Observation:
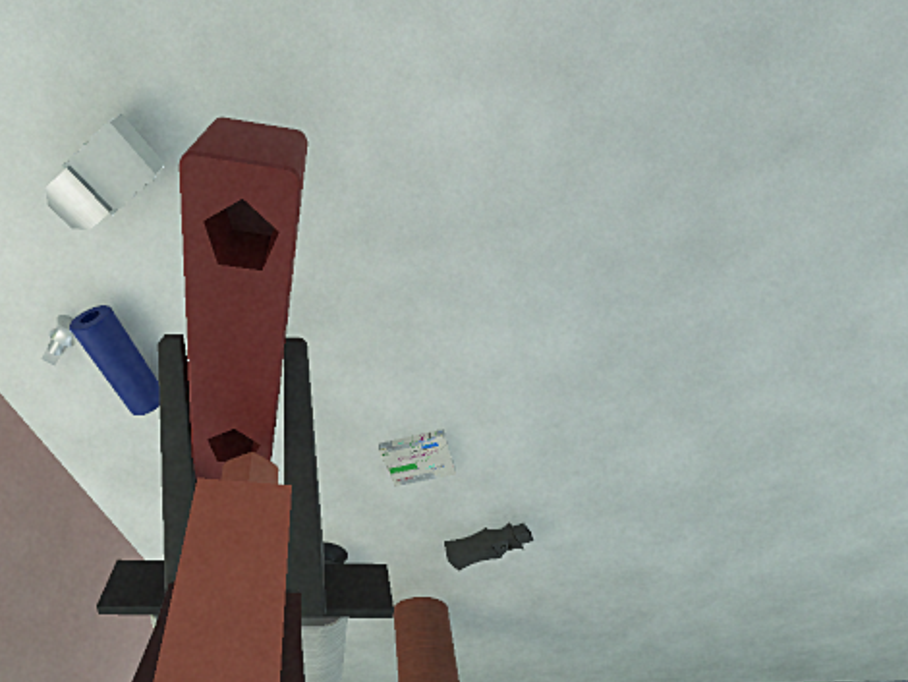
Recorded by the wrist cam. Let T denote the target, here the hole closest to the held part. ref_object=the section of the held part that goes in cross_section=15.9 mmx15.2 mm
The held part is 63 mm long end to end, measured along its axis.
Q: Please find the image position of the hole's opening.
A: [233, 448]
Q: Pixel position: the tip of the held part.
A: [251, 467]
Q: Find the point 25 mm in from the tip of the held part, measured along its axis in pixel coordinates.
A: [241, 545]
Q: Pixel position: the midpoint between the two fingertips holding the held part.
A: [236, 591]
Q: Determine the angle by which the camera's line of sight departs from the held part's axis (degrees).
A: 54
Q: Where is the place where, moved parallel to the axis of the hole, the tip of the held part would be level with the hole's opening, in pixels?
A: [254, 449]
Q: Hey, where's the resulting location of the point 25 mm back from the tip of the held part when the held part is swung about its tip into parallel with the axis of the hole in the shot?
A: [239, 541]
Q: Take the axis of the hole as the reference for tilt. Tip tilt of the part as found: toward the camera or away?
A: As found, the tip is tilted 4° toward the camera.
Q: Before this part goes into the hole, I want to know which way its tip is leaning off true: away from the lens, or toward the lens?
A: Toward the lens
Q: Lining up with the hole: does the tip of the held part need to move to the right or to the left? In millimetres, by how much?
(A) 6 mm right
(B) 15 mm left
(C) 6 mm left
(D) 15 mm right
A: C
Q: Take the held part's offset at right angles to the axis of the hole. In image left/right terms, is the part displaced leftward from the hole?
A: No
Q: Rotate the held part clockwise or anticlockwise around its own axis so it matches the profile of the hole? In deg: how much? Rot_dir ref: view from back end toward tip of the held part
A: 1 deg clockwise
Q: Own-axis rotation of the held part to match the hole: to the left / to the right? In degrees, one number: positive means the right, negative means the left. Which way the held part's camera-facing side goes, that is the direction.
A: 1
